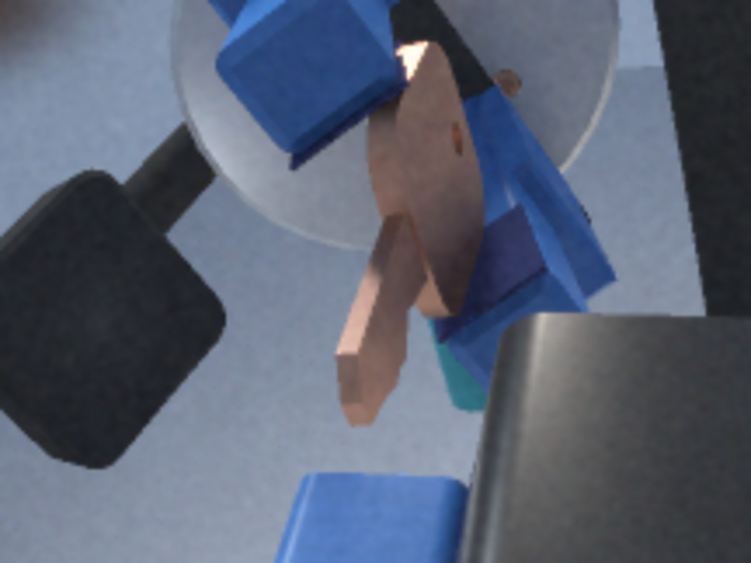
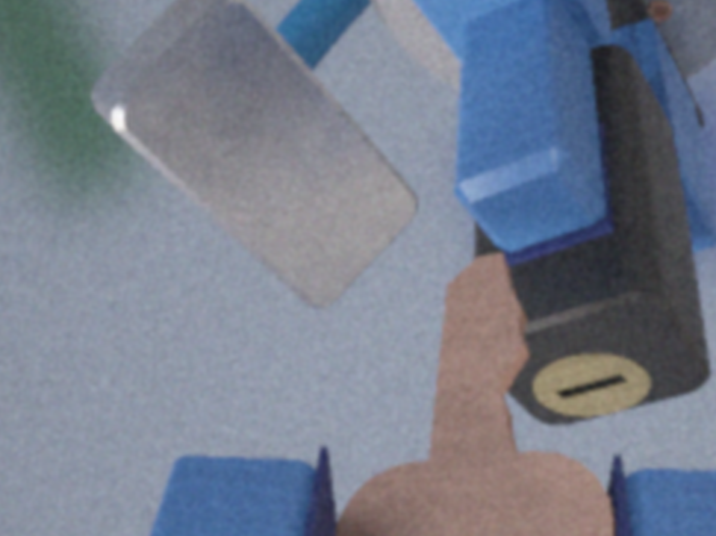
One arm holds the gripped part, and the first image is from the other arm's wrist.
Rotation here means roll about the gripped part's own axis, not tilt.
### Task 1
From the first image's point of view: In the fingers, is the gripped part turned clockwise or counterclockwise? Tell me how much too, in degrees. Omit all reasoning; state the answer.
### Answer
21 degrees clockwise
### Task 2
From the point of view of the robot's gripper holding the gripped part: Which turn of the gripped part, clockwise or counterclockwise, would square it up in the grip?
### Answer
Clockwise
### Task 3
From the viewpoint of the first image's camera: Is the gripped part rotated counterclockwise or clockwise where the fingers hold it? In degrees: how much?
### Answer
21 degrees clockwise
